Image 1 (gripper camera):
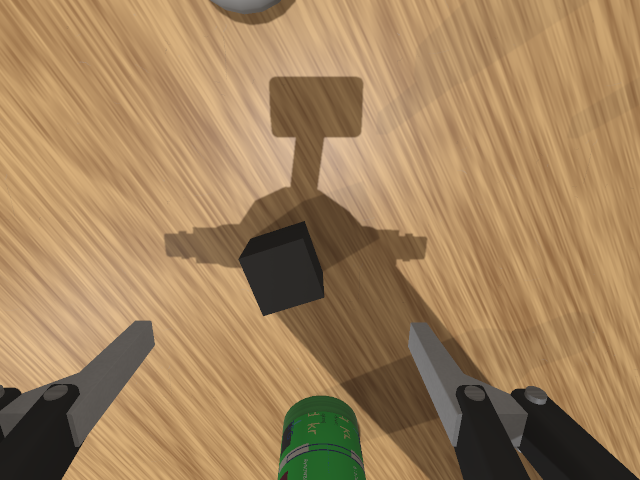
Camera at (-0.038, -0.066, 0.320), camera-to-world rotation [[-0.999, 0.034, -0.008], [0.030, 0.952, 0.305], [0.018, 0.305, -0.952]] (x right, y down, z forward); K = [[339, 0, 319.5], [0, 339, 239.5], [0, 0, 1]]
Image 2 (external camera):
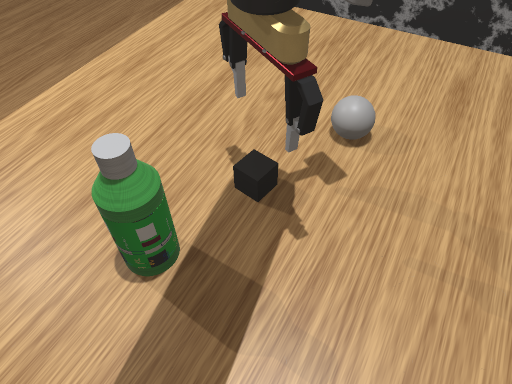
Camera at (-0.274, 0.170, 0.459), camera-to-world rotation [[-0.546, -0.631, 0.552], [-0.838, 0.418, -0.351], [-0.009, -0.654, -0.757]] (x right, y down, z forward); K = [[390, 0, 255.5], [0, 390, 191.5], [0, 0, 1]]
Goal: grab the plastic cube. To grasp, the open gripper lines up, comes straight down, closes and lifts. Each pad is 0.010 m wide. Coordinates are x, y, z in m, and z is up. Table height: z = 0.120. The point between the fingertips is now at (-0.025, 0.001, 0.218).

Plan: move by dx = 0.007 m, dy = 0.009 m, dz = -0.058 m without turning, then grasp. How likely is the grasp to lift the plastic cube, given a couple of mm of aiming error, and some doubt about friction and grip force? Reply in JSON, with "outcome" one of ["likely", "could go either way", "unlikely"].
{"outcome": "unlikely"}
